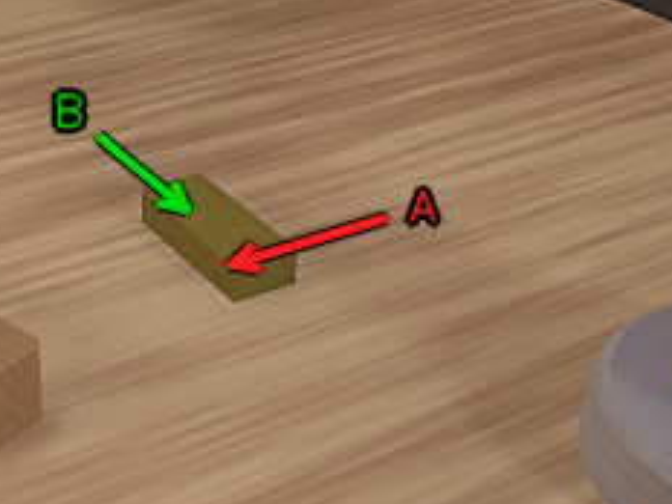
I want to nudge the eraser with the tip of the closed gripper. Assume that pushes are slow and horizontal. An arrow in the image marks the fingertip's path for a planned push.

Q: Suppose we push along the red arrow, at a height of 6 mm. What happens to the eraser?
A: It slides, and turns clockwise by about 40° (seen from above).

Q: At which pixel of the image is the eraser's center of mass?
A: [216, 234]
